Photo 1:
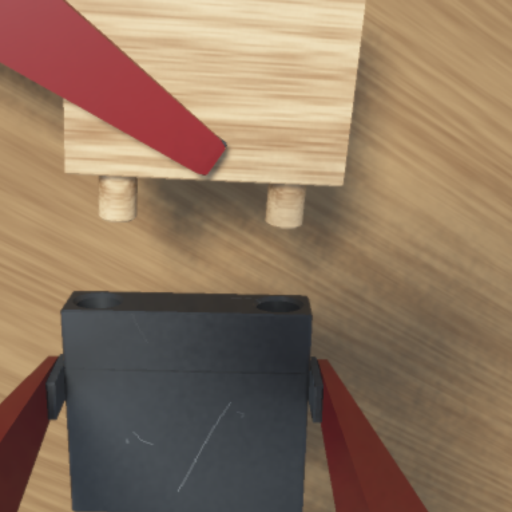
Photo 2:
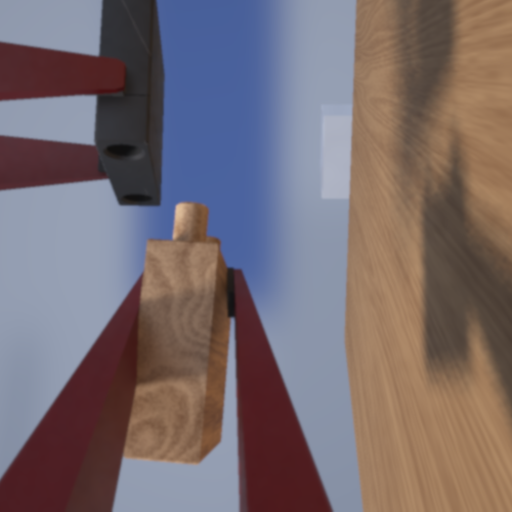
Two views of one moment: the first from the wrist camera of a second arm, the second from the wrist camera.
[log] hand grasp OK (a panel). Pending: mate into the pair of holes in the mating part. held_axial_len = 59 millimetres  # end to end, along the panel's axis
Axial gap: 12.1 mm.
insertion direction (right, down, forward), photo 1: [-0.02, 0.94, 0.34]
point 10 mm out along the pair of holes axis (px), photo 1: [188, 253]
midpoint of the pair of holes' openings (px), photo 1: [188, 302]

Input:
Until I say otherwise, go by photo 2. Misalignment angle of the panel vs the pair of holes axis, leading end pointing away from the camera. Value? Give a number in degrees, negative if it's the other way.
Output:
-3
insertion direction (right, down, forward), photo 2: [0.00, -0.97, 0.25]
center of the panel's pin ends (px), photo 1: [201, 221]

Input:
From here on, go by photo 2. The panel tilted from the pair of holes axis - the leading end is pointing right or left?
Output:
right

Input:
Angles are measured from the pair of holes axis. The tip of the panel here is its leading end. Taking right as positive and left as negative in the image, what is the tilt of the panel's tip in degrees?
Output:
4°
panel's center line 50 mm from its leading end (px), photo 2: [183, 412]
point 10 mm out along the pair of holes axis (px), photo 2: [130, 213]

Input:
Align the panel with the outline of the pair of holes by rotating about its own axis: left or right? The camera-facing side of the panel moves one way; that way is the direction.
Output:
right

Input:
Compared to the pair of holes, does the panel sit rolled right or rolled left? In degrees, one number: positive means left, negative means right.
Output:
6

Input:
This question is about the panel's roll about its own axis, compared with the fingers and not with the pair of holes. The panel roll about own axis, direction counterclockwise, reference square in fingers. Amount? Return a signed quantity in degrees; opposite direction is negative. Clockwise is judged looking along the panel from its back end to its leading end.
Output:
5

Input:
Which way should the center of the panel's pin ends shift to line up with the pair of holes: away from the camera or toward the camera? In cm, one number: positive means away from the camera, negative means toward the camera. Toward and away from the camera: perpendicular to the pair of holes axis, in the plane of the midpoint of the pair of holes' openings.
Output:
-0.04

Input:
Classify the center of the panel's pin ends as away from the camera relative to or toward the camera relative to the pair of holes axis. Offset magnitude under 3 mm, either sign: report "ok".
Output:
ok
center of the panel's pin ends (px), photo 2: [201, 223]
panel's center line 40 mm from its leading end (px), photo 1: [212, 25]
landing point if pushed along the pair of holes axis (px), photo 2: [201, 181]
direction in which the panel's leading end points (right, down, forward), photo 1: [-0.07, 0.91, 0.42]

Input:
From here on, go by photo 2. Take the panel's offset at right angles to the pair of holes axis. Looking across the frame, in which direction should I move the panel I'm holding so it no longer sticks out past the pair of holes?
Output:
To the left.

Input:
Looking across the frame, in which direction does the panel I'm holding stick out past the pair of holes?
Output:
To the right.
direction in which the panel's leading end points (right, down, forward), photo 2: [0.08, -0.98, 0.20]
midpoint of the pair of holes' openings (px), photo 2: [131, 178]
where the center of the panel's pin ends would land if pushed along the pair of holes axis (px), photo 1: [201, 275]
